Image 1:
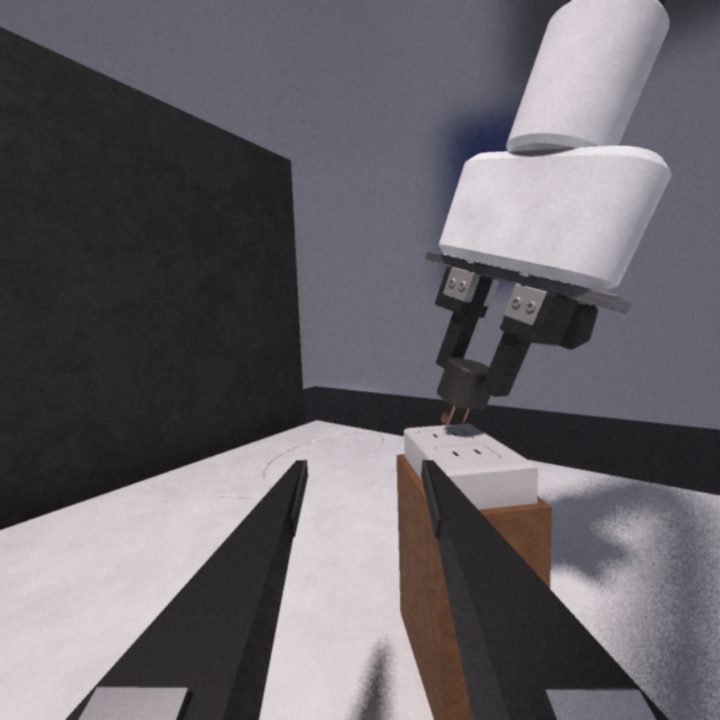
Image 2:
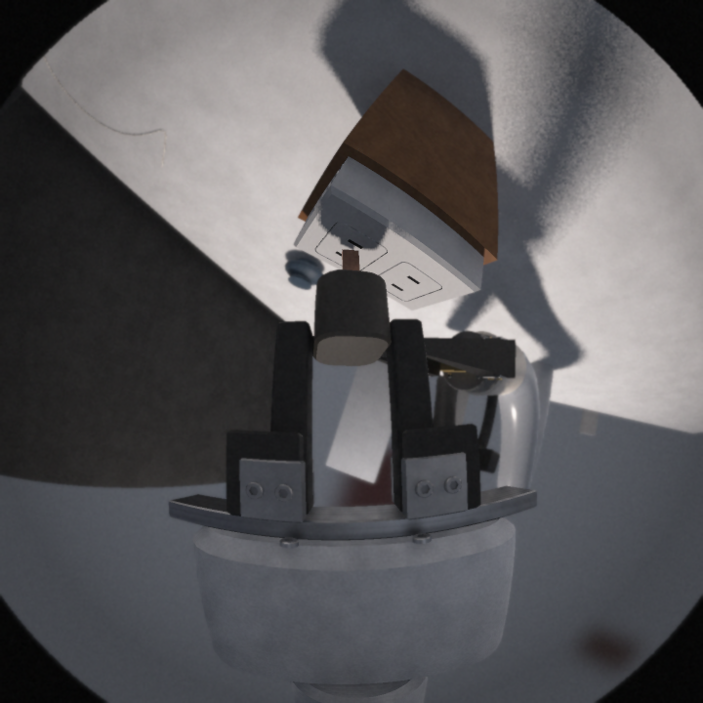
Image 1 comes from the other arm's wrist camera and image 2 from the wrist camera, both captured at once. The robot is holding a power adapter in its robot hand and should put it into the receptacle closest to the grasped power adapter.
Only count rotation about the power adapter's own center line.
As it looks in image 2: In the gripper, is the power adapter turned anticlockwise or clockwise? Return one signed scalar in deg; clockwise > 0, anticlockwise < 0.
9
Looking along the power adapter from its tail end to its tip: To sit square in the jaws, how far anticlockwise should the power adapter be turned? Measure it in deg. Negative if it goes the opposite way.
9
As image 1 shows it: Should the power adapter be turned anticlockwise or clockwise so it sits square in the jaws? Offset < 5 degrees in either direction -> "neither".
Anticlockwise
